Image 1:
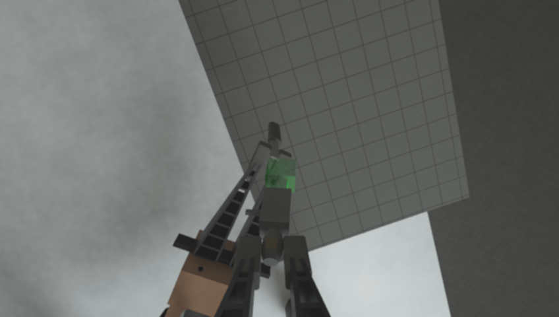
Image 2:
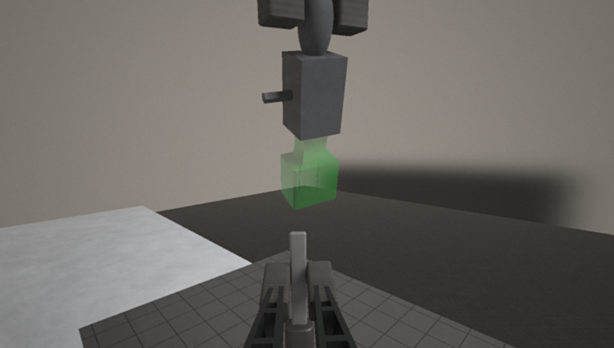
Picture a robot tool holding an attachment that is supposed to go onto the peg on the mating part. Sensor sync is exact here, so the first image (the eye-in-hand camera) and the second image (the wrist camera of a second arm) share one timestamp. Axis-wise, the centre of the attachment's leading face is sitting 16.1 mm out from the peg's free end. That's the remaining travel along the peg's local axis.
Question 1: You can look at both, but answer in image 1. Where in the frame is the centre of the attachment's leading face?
[282, 166]
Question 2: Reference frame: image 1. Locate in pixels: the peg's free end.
[275, 158]
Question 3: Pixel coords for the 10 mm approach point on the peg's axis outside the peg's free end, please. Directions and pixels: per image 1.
[275, 162]
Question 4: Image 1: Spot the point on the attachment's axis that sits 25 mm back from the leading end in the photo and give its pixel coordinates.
[279, 191]
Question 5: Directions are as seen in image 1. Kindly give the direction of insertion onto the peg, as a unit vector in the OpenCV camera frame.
[-0.03, -0.32, 0.95]
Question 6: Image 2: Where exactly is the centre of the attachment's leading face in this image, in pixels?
[308, 195]
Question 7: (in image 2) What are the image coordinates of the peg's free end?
[297, 232]
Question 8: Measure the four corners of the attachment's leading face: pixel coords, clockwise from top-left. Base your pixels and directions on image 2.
[280, 191], [320, 181], [336, 198], [293, 210]
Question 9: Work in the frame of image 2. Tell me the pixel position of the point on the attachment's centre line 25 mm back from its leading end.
[310, 140]
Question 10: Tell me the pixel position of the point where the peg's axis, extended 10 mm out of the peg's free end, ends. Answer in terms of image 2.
[297, 210]
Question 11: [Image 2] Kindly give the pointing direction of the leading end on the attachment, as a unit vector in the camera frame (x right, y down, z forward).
[-0.03, 0.84, 0.54]
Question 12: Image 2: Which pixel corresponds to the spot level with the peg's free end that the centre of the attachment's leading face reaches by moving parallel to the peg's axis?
[308, 230]
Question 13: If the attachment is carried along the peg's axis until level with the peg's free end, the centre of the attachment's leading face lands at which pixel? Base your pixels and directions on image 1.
[281, 159]
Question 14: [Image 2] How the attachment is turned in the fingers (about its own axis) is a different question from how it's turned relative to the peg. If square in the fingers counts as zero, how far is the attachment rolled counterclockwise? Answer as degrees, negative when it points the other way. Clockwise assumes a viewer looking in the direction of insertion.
1
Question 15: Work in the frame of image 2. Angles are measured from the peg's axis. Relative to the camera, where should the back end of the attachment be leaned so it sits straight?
Away from the camera
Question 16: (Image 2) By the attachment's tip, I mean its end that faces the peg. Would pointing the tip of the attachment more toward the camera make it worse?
No
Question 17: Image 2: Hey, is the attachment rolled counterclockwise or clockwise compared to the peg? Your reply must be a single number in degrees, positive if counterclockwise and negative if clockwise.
24
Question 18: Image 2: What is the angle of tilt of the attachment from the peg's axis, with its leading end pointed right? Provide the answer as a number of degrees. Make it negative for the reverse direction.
-2
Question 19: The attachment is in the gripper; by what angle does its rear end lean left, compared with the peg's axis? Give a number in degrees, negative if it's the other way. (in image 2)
-2
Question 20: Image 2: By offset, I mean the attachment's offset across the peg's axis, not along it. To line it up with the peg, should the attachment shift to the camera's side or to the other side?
the camera's side
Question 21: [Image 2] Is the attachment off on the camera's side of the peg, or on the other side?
the other side
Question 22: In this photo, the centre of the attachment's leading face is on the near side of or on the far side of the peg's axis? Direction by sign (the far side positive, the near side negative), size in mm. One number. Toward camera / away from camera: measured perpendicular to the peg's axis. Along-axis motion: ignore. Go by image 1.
1.0
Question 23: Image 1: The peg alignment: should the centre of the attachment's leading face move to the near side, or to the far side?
near side
